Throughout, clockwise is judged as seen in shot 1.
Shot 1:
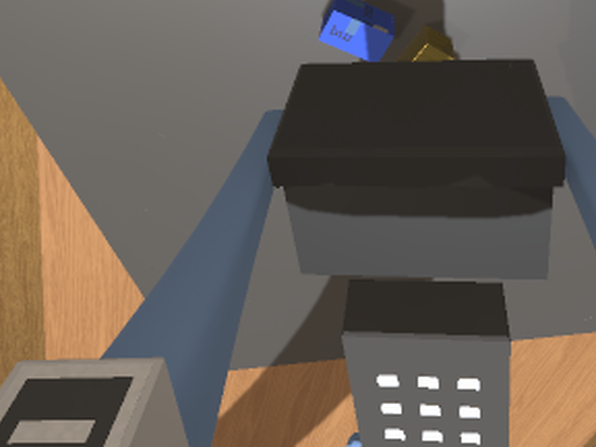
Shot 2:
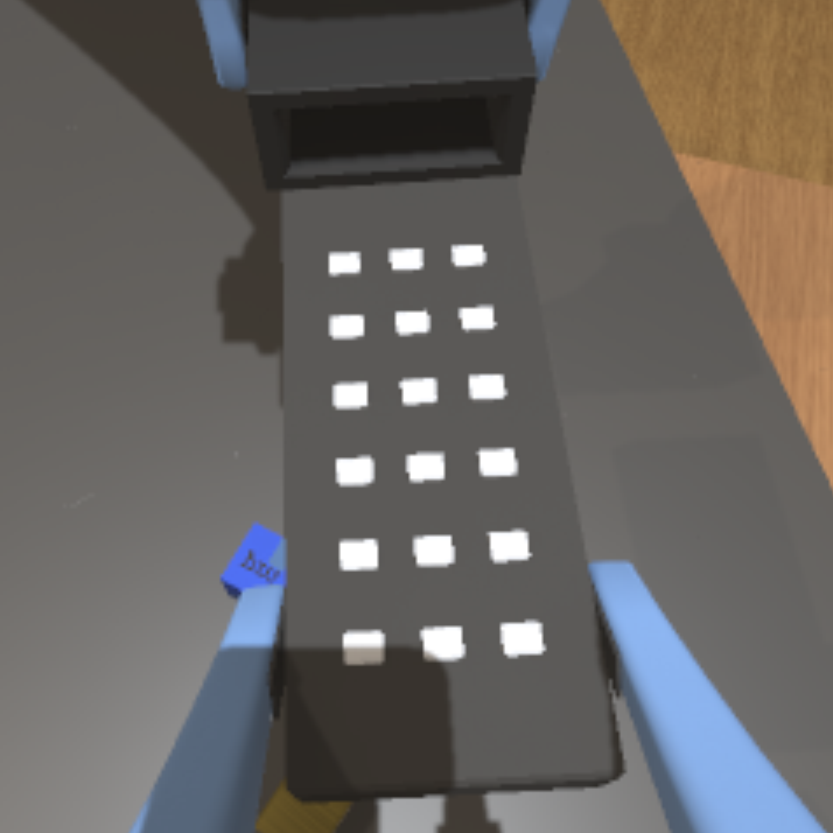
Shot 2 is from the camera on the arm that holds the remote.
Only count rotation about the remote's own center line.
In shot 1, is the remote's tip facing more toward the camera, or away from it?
Toward
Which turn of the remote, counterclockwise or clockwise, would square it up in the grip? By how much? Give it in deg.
3 degrees clockwise
